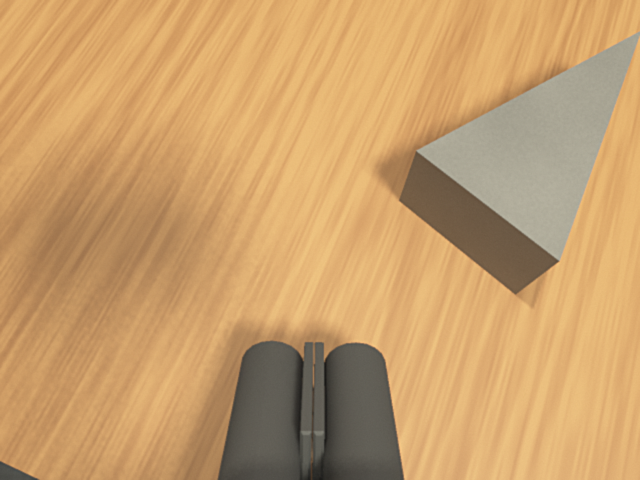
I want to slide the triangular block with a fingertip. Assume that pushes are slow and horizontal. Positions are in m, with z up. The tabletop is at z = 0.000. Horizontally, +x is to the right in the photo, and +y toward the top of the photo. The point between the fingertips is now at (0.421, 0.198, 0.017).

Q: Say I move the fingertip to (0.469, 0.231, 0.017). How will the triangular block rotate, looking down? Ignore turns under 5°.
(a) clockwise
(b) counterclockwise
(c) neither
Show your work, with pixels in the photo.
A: The push goes from (313, 372) to (515, 232).
In the photo, it goes mostly right.
The center of mass is at (521, 167). Projected to the push's height, it's at (527, 160).
The push's line passes below the center of mass.
Pushing right, below the center of mass, turns it counterclockwise.
Answer: b

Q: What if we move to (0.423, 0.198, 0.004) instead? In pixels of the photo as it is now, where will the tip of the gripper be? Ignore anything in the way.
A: (321, 380)
